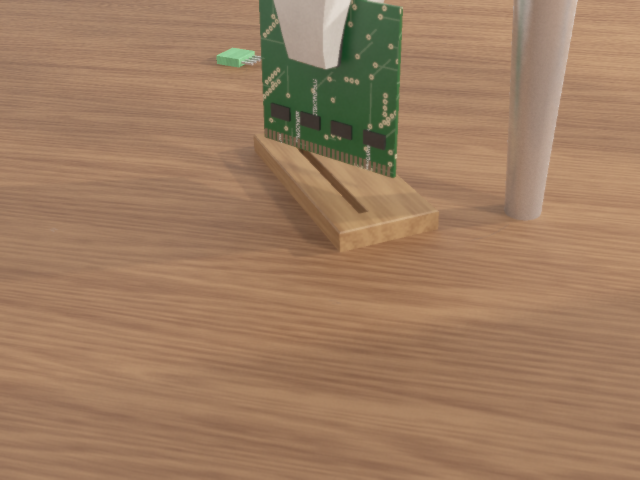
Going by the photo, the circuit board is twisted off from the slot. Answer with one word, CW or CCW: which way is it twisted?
CCW

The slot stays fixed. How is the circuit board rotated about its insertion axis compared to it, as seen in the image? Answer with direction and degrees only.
counterclockwise 29 degrees

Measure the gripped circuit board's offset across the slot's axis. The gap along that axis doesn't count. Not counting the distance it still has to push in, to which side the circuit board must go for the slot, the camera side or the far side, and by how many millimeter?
To the camera side, 1.3 mm.

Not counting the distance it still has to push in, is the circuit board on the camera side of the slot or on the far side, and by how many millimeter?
On the far side, 1.3 mm.

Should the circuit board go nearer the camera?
Yes
